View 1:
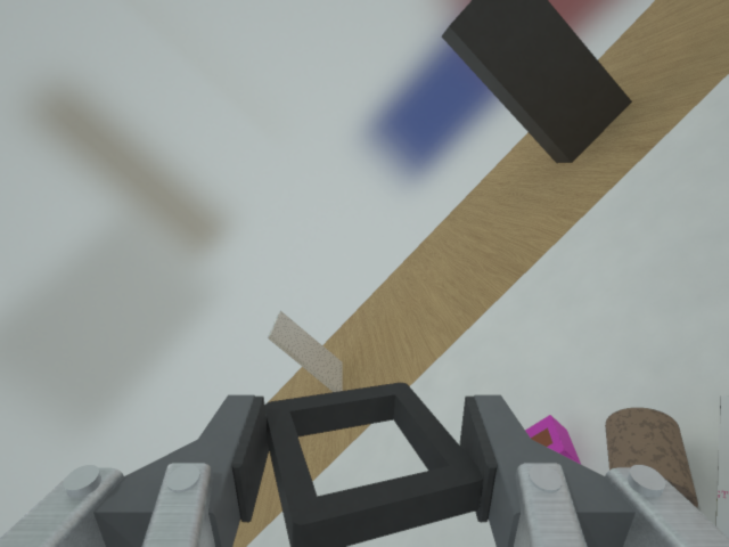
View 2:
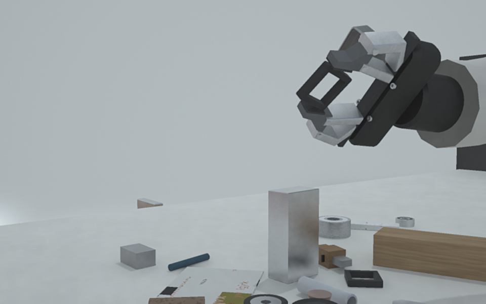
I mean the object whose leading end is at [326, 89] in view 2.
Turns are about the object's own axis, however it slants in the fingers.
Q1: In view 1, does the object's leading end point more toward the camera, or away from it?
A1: Away
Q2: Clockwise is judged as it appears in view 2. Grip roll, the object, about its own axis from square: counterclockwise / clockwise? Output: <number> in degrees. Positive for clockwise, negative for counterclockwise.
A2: +20
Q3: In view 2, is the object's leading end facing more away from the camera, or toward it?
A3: Toward
